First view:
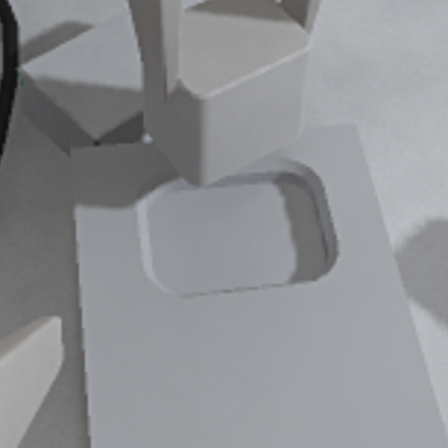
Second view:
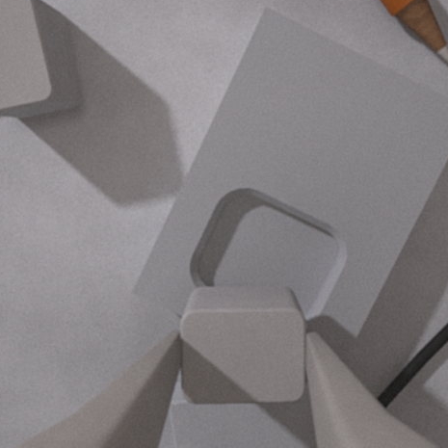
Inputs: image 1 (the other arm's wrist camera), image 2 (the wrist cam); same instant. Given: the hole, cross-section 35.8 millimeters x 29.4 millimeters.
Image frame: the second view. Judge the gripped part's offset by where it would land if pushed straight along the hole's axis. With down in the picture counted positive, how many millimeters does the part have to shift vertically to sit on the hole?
-15.8 mm
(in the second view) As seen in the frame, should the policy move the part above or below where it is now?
Above
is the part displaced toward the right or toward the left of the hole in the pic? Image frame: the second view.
toward the left
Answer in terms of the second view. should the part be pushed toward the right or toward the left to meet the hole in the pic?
toward the right
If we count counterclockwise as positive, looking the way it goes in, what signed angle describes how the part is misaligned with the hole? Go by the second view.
26°
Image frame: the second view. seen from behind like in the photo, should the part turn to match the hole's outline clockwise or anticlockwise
clockwise
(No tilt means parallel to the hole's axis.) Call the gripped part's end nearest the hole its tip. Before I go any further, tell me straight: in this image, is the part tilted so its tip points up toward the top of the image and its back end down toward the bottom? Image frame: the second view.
No
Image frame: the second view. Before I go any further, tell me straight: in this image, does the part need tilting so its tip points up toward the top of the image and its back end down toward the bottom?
Yes
